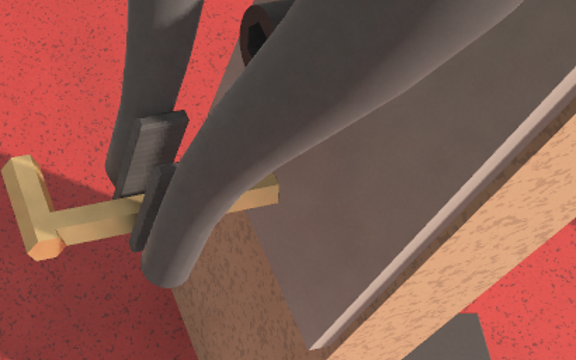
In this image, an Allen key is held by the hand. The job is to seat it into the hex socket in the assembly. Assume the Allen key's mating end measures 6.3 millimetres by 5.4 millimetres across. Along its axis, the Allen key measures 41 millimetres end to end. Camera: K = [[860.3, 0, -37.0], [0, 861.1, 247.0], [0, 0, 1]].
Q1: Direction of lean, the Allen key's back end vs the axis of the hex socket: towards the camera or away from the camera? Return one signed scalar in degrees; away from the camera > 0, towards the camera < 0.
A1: 0
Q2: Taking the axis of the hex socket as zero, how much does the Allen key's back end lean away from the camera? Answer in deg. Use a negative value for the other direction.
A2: 0
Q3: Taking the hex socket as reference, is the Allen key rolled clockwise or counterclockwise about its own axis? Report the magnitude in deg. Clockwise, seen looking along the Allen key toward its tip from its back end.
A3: 4 deg counterclockwise
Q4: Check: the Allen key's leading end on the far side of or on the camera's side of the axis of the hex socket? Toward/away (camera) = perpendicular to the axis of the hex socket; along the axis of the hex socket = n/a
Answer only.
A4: Far side
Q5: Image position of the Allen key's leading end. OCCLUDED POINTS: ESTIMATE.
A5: (272, 186)
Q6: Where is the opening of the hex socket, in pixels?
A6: (257, 43)
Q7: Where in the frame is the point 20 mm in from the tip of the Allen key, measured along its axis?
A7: (151, 210)
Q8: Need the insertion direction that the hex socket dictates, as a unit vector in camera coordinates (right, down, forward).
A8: [0.98, -0.19, 0.11]
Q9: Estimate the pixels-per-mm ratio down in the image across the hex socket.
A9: 6.6
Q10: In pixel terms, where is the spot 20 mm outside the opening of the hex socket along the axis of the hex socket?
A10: (133, 66)
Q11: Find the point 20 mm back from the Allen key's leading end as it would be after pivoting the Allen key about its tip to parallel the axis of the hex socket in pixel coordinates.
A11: (151, 210)
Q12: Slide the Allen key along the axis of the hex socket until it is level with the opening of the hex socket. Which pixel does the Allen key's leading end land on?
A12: (272, 186)
